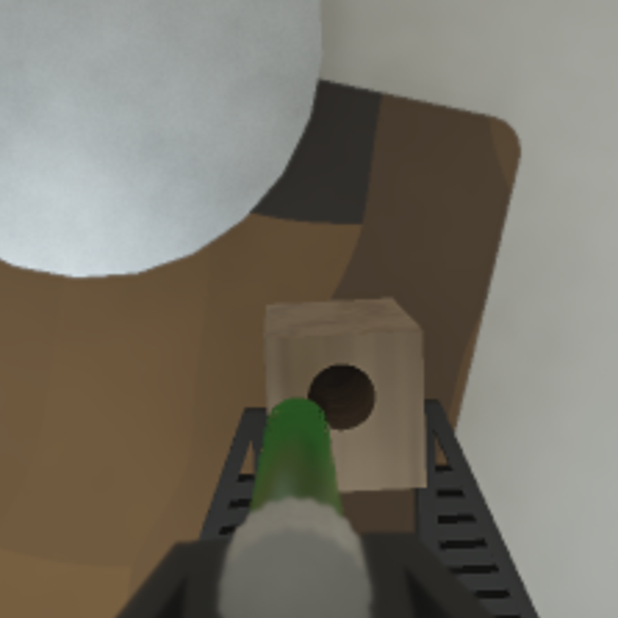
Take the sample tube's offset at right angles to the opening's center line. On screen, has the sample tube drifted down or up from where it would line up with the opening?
Down
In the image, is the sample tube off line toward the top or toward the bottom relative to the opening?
Toward the bottom
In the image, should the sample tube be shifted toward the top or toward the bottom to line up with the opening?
Toward the top
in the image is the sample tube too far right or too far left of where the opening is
too far left
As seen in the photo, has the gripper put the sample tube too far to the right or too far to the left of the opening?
It has put it too far to the left.
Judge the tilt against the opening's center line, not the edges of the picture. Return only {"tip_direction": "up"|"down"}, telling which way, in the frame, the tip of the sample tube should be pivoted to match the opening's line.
{"tip_direction": "up"}
